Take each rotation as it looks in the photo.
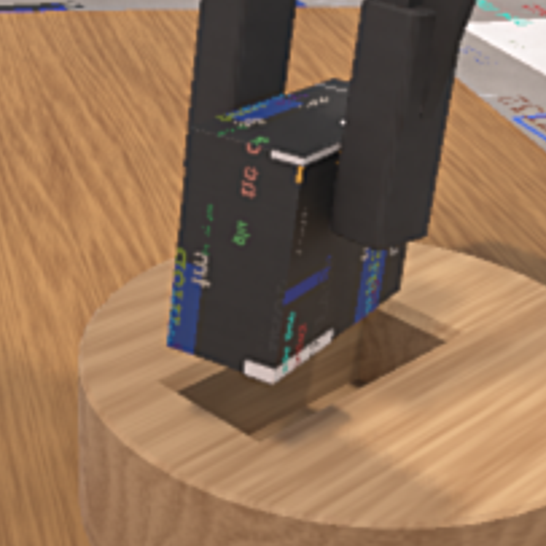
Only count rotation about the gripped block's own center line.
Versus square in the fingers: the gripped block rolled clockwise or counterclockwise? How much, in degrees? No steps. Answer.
counterclockwise, 15°
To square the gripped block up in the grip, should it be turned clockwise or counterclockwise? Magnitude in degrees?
clockwise, 15°
